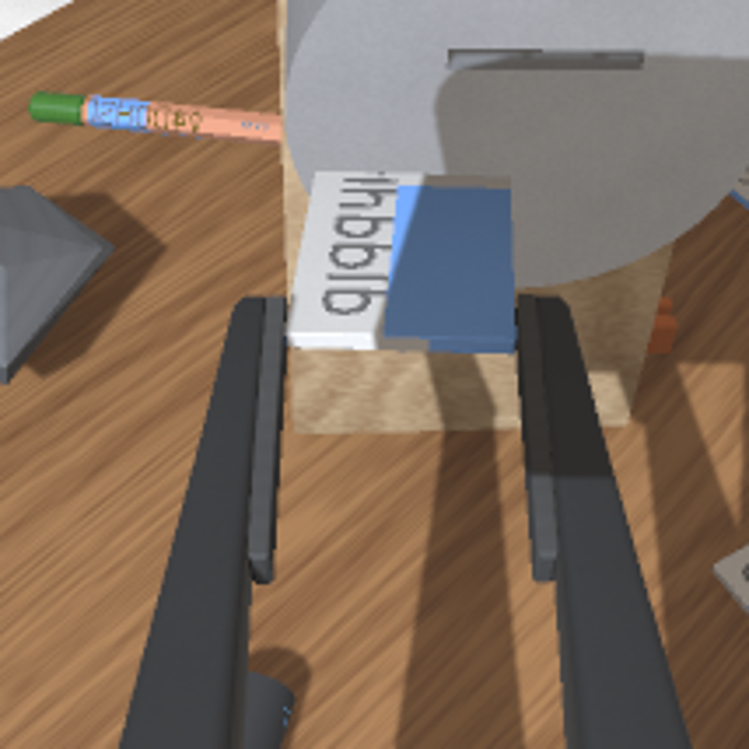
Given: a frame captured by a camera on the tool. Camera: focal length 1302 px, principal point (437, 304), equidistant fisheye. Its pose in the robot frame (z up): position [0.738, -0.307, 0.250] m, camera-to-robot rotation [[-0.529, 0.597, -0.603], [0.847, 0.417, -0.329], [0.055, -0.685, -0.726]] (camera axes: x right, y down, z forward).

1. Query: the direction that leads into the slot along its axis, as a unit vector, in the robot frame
[-0.80, -0.59, 0.00]
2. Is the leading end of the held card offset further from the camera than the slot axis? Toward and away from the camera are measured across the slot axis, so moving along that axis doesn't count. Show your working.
Leading end at (412, 180), slot at (546, 59)
Gap along the axis ≈ 9.8 mm
Pushed straight in, it lands at (407, 130)
Its miss has a component of 47.2 px further from the camera
Scale that way ≈ 6.18 px/mm
Offset = 47.2 / 6.18 = 7.6 mm
Final answer: Yes
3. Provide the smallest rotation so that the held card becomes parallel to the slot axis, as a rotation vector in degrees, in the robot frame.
[-5, 7, 7]
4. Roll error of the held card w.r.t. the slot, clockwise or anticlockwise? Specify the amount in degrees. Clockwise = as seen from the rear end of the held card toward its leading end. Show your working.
Across its leading end, its midline runs from (315, 177) to (509, 183)
Matched to the slot, that would run from (315, 174) to (509, 185)
So it's rolled about 2° anticlockwise
Final answer: Anticlockwise, 2°
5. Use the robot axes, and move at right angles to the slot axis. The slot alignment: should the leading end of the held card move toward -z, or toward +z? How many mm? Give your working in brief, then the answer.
Move to the right ≈ 18.9 mm, along [-0.58, 0.79, 0.20]
Move further from the camera ≈ -7.6 mm, along [-0.12, 0.16, -0.98]
z: 18.9 × 0.2 + -7.6 × -0.98 = 11.2 mm
Final answer: +z, 11.2 mm
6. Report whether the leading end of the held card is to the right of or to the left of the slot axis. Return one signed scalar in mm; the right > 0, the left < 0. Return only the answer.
-18.9
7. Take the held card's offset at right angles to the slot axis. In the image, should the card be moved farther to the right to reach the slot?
Yes
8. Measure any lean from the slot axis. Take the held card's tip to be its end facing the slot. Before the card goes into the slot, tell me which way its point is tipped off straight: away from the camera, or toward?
Away
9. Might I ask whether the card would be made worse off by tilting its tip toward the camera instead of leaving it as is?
No
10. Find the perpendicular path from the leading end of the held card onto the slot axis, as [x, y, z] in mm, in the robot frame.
[-10.1, 13.6, 11.3]
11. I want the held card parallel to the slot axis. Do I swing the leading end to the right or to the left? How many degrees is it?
Left, 5°
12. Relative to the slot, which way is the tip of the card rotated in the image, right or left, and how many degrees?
Right, 5 degrees
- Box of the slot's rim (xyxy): [446, 49, 645, 70]
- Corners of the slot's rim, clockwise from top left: (448, 49), (645, 51), (641, 70), (446, 69)
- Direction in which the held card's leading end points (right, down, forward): [0.03, -0.61, 0.79]
